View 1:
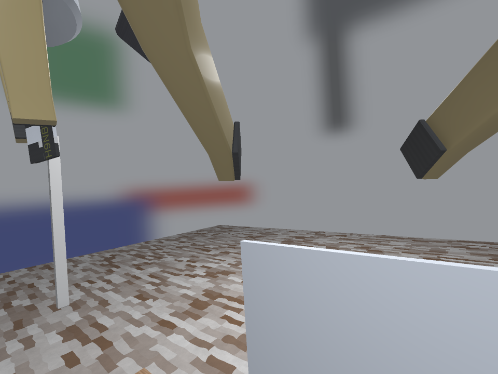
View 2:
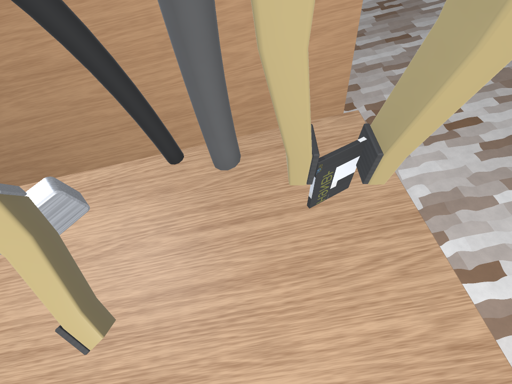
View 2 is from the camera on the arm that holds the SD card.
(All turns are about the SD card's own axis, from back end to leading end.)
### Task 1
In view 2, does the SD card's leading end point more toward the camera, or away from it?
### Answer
Away
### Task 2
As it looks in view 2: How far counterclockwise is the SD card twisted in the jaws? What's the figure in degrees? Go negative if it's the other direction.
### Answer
29
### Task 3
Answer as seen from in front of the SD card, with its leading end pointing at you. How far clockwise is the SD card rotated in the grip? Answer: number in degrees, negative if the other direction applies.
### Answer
29
